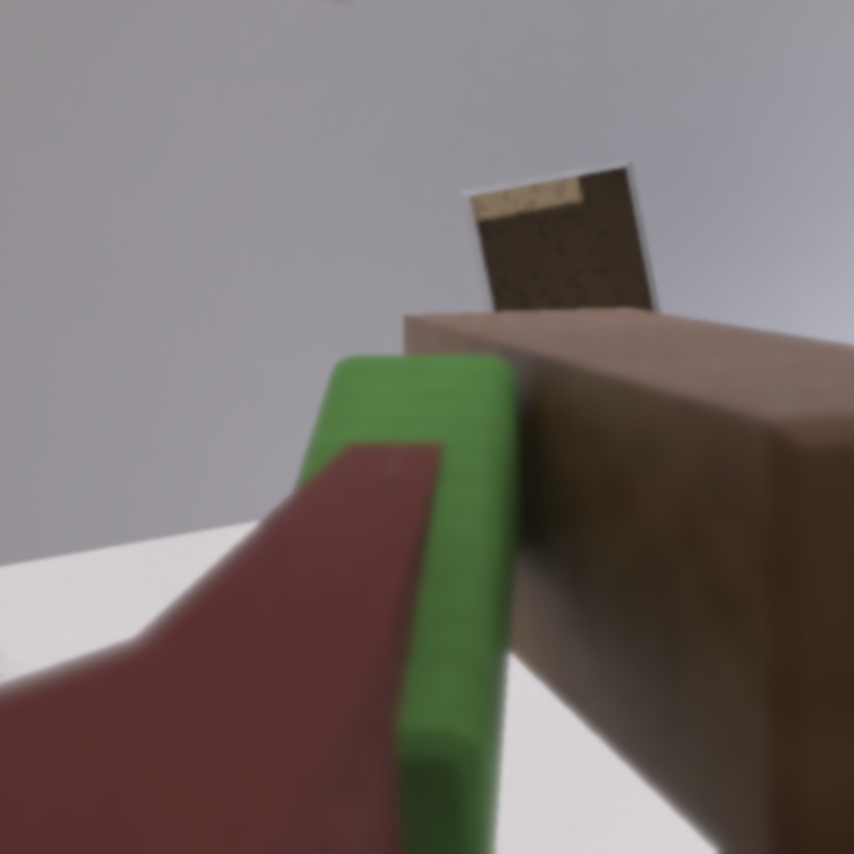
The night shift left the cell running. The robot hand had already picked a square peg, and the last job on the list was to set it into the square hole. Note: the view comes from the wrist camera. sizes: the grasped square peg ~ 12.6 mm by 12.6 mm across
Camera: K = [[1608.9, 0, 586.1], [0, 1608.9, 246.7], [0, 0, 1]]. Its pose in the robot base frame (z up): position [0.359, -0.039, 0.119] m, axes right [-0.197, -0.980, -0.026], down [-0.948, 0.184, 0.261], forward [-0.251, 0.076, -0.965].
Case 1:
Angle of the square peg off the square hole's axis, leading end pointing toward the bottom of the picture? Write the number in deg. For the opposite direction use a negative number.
+6
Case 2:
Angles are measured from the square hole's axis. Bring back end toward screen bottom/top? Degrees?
Toward screen bottom, 6°
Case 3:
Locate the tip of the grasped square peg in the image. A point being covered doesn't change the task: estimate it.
(516, 426)
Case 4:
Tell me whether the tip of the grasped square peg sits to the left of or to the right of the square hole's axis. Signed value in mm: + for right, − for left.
+0.5
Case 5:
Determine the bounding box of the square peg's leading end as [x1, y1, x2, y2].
[413, 319, 615, 537]
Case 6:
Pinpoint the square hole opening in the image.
(562, 260)
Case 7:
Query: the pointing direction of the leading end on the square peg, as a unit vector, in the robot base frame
[-0.16, 0.38, -0.91]
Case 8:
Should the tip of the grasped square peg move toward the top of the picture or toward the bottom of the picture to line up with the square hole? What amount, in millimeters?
2.5 mm up
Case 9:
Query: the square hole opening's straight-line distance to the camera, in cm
13.3 cm
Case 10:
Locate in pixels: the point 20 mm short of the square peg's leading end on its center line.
(644, 485)
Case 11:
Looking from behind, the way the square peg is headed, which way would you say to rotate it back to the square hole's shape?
Counterclockwise.
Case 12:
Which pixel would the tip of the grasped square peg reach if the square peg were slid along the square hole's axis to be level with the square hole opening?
(568, 291)
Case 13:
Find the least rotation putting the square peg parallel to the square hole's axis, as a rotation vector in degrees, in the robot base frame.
[-22, -2, 3]
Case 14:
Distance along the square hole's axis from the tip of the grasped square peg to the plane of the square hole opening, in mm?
Can't tell exactly from nearly end-on: probably 43 to 57 mm. A look from the side would help.
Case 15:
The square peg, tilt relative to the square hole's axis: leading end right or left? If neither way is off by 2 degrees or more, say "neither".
left
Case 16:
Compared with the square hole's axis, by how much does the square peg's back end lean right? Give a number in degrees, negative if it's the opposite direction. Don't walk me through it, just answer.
+21
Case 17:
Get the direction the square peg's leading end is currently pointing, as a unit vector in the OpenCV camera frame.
[-0.31, -0.02, 0.95]
